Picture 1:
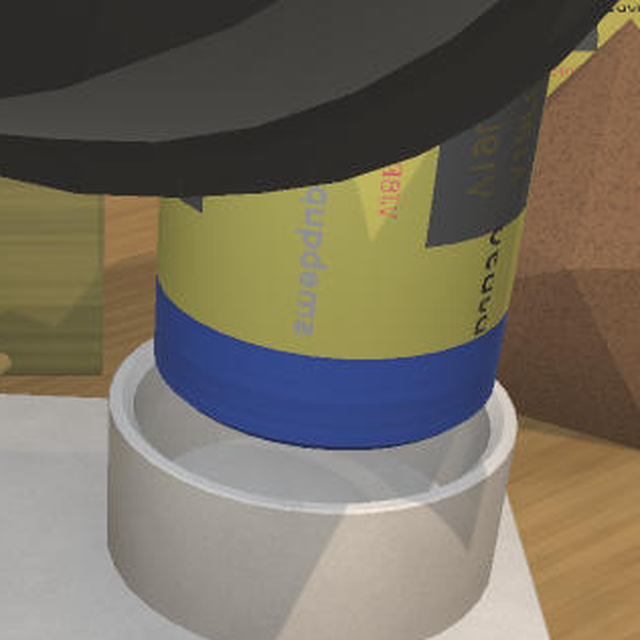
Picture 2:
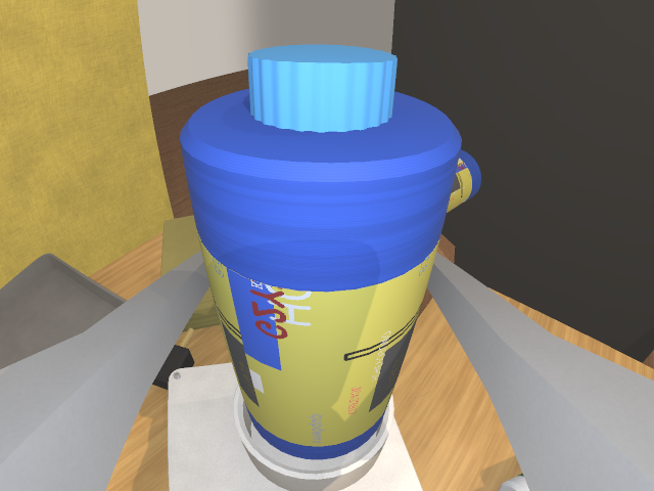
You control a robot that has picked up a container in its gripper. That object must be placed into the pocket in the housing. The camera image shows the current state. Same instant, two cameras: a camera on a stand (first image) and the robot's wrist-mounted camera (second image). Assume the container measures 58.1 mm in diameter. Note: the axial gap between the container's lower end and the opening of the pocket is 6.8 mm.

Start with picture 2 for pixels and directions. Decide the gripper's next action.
It's lined up and straight, so push it straight in.

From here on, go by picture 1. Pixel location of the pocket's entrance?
(312, 398)

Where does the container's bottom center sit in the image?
(322, 367)

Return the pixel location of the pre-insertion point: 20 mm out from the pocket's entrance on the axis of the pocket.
(322, 294)

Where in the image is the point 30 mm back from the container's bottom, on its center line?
(340, 203)

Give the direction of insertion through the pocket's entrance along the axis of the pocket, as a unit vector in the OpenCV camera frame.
[-0.04, 0.84, 0.54]

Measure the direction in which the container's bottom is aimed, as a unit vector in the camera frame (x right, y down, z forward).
[-0.04, 0.84, 0.54]

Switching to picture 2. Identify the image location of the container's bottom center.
(316, 396)

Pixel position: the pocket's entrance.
(313, 402)

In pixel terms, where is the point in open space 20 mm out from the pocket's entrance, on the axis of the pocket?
(312, 379)

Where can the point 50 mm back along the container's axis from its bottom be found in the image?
(317, 321)

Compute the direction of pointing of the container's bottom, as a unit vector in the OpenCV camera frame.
[-0.02, 0.79, 0.61]

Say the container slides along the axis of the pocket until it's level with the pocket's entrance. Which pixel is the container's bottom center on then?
(316, 404)

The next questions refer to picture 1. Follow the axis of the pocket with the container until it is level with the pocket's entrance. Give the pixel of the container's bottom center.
(319, 402)
